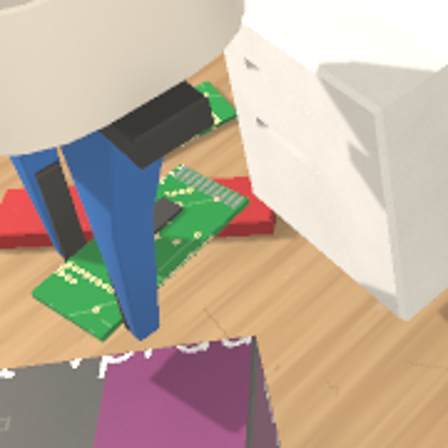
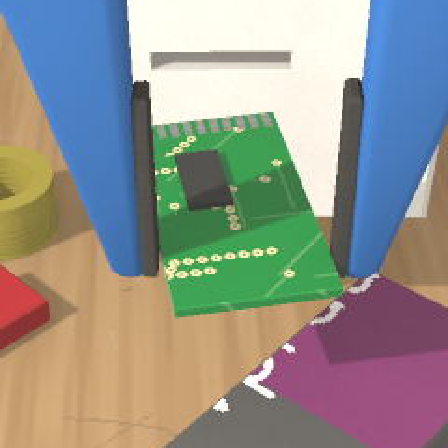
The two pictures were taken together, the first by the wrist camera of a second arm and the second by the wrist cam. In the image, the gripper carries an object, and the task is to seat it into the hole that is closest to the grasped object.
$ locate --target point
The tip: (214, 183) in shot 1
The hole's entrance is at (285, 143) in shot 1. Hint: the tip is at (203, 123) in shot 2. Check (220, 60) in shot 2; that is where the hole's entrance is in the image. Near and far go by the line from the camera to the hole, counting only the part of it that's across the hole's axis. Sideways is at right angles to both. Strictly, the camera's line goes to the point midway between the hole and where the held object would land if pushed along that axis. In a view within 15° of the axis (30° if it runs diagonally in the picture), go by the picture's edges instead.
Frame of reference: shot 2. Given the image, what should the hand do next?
Swing the object's rear end 11.5 deg to the left, pivoting on its tip. Move the object 0.22 cm to the right. Then push it straight in.
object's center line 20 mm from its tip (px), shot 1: (148, 242)
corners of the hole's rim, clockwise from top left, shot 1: (255, 116), (315, 162), (316, 172), (257, 125)
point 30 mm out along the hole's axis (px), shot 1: (176, 216)
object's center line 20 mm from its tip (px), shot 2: (227, 199)
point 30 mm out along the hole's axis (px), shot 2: (215, 166)
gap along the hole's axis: 1.84 cm
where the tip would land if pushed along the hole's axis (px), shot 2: (207, 61)
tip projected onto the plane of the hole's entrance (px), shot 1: (280, 139)
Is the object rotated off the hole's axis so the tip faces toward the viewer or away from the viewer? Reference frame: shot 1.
away
